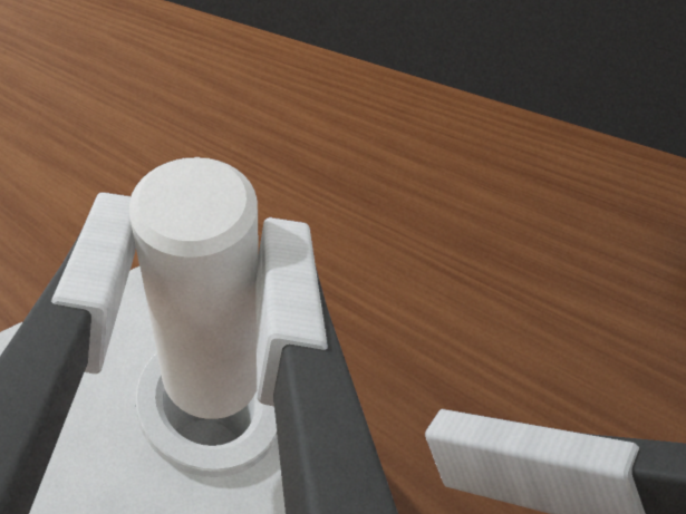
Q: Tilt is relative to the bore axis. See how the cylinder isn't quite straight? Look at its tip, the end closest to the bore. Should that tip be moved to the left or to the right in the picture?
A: Left

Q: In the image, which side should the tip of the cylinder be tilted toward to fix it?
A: Left

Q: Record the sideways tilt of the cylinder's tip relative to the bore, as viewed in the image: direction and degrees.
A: Right, 5°

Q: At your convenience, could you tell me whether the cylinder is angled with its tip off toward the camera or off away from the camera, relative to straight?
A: Away

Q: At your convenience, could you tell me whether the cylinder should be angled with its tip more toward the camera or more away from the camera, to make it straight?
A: Toward

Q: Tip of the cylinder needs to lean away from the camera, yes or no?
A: No

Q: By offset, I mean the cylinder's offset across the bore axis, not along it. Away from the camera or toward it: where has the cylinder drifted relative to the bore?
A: Toward it

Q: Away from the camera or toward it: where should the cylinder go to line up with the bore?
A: Away from it

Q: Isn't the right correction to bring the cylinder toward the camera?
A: No
